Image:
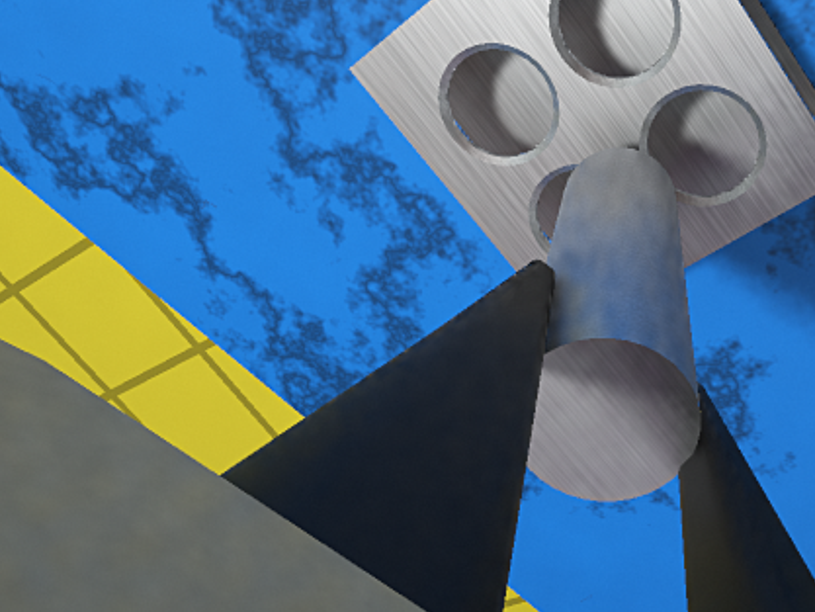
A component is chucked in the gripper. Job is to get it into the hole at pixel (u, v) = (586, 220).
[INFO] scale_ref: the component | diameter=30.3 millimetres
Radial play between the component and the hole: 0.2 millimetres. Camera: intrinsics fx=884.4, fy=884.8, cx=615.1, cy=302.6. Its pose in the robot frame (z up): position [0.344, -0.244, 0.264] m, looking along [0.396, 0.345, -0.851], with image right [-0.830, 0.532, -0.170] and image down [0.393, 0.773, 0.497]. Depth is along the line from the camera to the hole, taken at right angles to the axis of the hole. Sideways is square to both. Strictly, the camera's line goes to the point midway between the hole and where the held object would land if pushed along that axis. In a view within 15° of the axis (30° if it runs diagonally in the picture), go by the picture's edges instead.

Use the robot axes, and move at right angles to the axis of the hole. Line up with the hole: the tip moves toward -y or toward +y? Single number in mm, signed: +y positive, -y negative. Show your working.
Move to the right ≈ -6.6 mm, along [-0.57, 0.82, 0.00]
Move away from the viewer ≈ 16.3 mm, along [0.82, 0.57, 0.00]
y: -6.6 × 0.82 + 16.3 × 0.57 = 3.9 mm
Final answer: 3.9

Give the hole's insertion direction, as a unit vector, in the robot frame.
[0.00, 0.00, -1.00]

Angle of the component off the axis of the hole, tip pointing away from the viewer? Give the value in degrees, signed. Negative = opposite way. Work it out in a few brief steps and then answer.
If it were straight, the component would be seen about 26° from end-on
It's seen about 19° from end-on
Its rear end leans 26 - 19 = 7° toward the viewer, so its tip points away from the viewer
Final answer: 7

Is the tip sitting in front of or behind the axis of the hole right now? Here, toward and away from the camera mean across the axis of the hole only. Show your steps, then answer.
Tip at [619, 202], hole at [586, 220]
Gap along the axis ≈ 14.2 mm
Pushed straight in, it lands at [628, 182]
Its miss has a component of 51.4 px toward the viewer
Scale that way ≈ 3.16 px/mm
Offset = 51.4 / 3.16 = 16.3 mm
Final answer: in front

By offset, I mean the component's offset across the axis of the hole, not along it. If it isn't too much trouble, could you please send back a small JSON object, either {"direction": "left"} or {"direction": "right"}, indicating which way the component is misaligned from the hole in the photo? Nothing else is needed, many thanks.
{"direction": "right"}

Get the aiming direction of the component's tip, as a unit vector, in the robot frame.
[0.17, 0.00, -0.99]

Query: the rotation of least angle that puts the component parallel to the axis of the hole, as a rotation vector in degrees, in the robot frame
[0, 10, 0]

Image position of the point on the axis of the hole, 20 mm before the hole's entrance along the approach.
[571, 250]

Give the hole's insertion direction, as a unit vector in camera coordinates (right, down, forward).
[0.17, -0.50, 0.85]

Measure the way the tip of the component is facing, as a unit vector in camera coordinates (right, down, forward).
[0.03, -0.42, 0.91]

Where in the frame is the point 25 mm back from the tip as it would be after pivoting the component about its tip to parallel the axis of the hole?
[602, 243]
